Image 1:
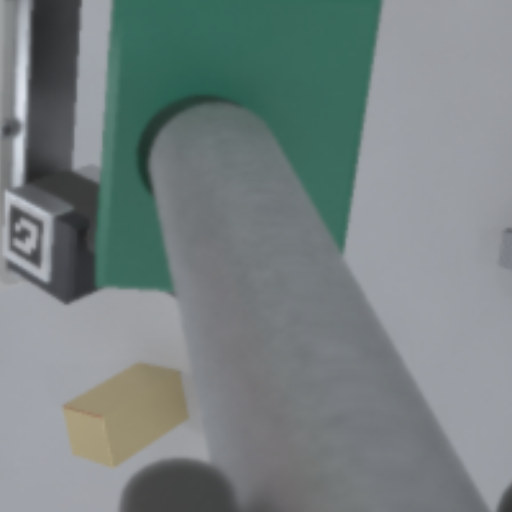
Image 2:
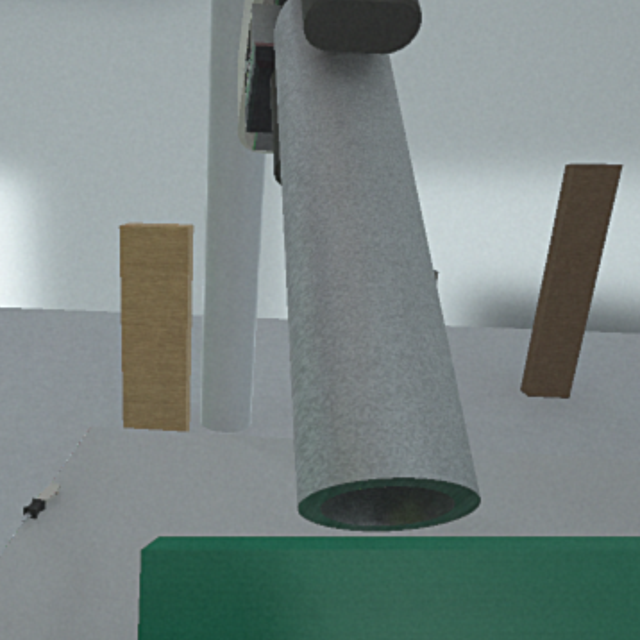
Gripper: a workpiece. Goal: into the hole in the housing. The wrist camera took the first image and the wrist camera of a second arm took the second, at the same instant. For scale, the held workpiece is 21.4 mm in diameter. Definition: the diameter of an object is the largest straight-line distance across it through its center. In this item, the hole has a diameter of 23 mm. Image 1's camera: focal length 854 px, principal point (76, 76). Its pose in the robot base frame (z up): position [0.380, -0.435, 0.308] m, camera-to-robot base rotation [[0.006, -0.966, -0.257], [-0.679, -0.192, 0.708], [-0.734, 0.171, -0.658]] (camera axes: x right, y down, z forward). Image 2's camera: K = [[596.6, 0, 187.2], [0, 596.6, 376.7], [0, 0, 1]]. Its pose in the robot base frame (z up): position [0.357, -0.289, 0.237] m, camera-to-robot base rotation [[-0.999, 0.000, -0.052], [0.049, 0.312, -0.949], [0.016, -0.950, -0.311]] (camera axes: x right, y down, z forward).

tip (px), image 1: (213, 162)
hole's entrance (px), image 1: (201, 157)
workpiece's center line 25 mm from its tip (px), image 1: (242, 237)
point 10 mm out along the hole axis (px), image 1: (208, 179)
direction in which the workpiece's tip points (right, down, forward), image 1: [-0.01, -0.32, 0.95]
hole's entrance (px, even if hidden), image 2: (413, 565)
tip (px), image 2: (385, 508)
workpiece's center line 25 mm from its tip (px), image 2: (364, 337)
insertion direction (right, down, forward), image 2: [0.00, 0.89, -0.46]
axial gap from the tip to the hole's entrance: 7.0 mm
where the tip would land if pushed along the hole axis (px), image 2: (394, 567)
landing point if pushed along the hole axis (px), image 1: (208, 147)
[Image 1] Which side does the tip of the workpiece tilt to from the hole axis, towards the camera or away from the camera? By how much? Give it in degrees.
3 degrees towards
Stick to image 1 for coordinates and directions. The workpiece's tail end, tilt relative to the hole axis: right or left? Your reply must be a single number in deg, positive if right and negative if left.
+1
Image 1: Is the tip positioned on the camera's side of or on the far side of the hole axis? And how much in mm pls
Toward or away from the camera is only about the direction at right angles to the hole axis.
1.3 mm to the camera's side
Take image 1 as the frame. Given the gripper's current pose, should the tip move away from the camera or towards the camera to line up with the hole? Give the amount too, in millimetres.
1.3 mm away
